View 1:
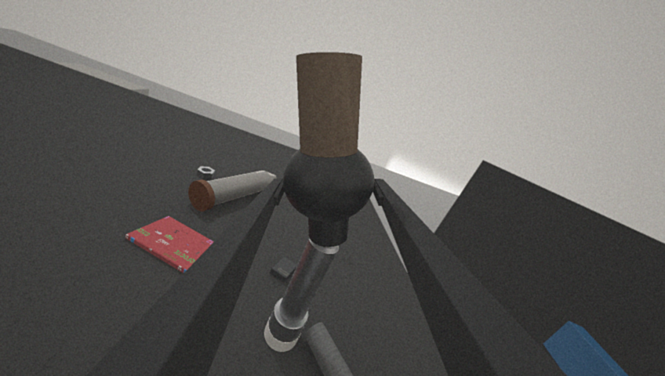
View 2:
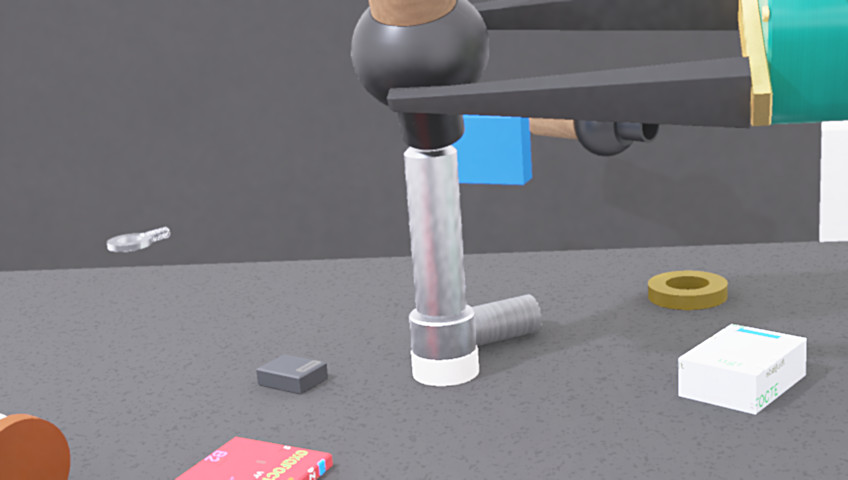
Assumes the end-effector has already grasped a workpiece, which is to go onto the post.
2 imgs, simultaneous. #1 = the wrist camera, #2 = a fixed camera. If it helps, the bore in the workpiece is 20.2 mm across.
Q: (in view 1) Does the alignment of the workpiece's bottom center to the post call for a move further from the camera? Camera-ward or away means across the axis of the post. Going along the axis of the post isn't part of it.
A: yes

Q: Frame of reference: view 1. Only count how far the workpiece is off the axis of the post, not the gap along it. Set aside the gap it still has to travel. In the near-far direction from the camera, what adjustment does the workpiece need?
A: Move it farther from the camera.

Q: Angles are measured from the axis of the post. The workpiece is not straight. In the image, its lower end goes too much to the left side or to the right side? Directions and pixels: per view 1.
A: right

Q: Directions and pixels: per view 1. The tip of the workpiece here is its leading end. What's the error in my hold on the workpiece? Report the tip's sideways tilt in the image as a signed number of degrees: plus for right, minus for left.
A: 21°
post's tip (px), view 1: x=325, y=240
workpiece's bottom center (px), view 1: x=328, y=235
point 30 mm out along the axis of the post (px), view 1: x=344, y=199
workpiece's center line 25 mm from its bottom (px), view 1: x=328, y=197
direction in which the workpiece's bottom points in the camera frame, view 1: [-0.01, 0.93, 0.38]
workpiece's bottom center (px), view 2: x=433, y=133
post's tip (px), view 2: x=430, y=146
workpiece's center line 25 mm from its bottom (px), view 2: x=424, y=74
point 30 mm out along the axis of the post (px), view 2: x=424, y=66
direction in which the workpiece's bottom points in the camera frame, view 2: [0.14, 0.78, 0.61]
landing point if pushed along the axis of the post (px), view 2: x=434, y=146
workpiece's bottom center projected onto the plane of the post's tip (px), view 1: x=325, y=241

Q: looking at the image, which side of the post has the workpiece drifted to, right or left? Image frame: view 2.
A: right

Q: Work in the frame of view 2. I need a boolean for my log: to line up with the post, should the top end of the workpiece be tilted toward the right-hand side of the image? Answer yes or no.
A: yes

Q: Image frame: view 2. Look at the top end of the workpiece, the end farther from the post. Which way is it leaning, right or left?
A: Left
